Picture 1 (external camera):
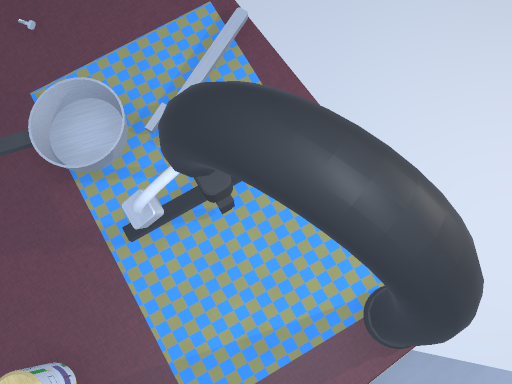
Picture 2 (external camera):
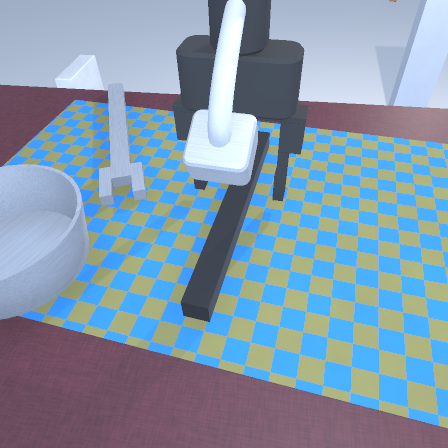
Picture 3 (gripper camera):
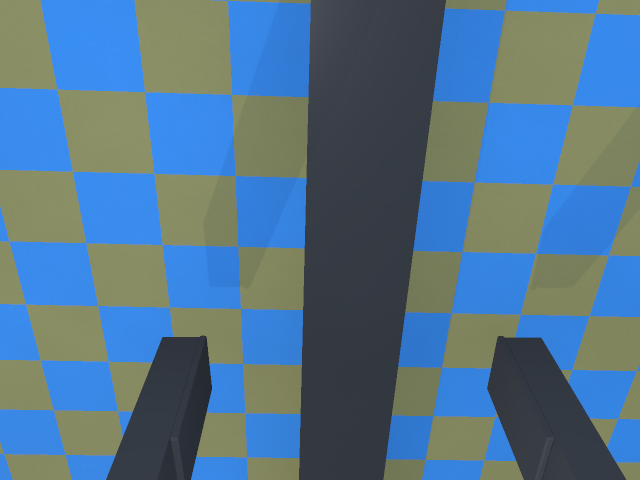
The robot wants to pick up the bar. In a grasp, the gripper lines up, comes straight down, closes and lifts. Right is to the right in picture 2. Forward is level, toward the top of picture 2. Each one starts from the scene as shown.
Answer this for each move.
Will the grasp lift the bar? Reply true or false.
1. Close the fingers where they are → true
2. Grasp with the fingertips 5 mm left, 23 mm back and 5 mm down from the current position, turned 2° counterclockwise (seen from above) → true
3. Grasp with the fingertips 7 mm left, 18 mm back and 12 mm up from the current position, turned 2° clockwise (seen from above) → false
